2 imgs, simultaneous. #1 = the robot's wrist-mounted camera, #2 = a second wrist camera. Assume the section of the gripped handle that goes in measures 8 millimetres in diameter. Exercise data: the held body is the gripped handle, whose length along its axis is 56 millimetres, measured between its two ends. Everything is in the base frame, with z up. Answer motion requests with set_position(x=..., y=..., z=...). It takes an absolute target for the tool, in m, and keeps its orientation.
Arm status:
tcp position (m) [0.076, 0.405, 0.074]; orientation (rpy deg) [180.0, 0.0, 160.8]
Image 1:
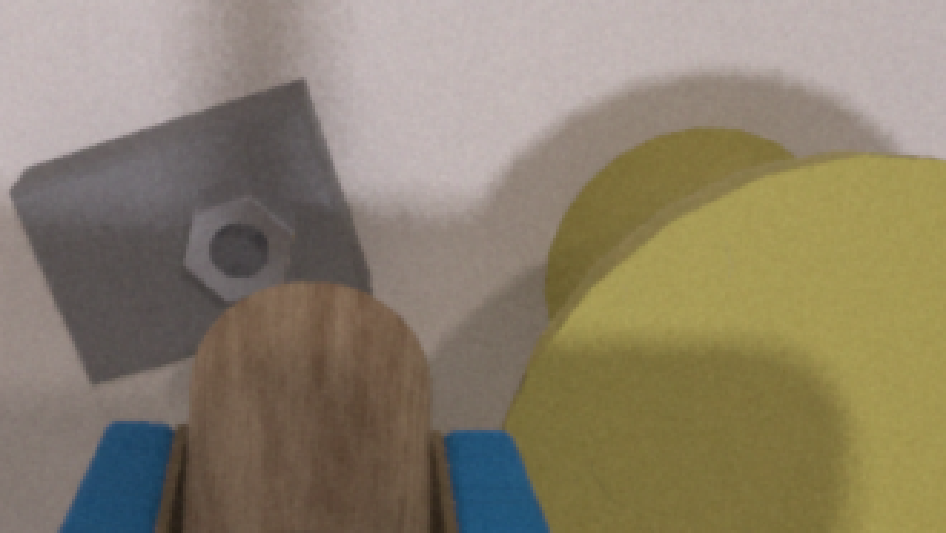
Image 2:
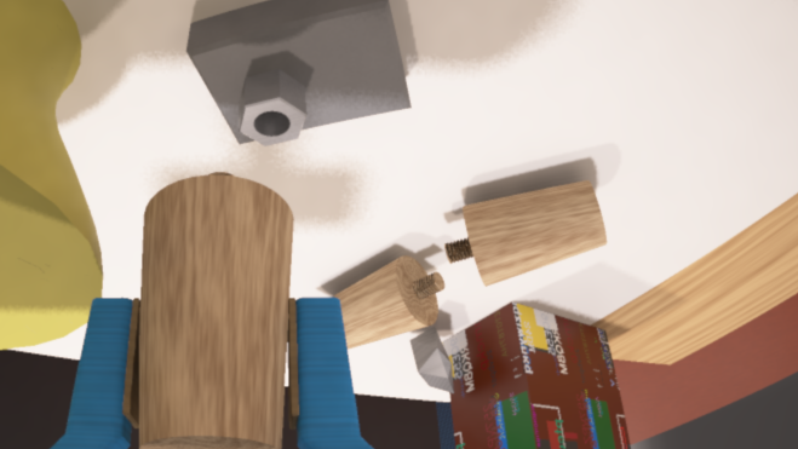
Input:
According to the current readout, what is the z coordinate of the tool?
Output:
0.074 m
